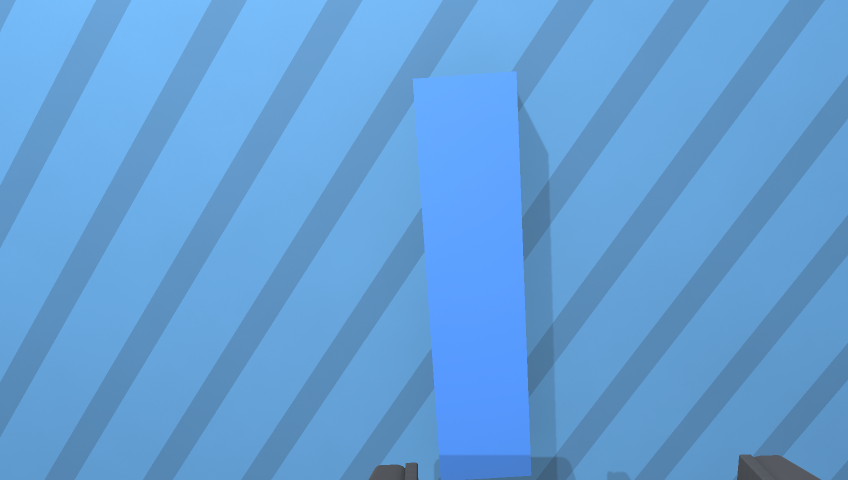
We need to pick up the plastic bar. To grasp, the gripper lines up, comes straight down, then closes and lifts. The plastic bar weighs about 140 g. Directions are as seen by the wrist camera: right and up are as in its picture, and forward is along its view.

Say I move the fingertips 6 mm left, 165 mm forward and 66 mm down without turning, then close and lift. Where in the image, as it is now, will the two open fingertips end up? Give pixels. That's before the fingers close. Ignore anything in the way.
(409, 475) and (539, 471)

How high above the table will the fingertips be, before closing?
9 mm

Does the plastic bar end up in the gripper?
No
